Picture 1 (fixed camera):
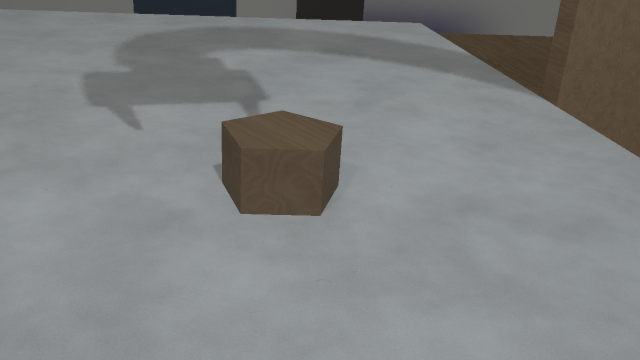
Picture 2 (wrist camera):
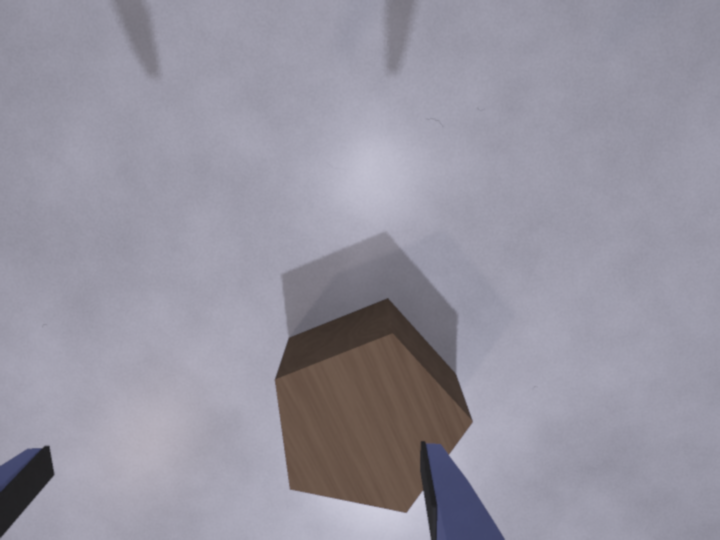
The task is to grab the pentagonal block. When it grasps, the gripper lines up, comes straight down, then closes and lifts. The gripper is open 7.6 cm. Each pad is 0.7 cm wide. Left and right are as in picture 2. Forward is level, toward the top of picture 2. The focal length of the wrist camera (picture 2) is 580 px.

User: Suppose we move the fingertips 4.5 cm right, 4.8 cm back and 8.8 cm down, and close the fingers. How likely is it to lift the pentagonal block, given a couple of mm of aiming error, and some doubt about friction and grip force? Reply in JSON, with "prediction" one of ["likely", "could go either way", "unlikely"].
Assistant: {"prediction": "unlikely"}

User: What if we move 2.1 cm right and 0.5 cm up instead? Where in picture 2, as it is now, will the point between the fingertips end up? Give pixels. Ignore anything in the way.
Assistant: (337, 474)

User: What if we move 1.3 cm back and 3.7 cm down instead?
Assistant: (267, 422)

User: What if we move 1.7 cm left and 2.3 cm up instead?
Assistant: (104, 534)

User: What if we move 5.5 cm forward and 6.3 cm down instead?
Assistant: (271, 164)

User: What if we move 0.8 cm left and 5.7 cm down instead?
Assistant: (248, 347)

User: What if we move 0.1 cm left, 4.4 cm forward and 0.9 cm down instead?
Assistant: (228, 240)
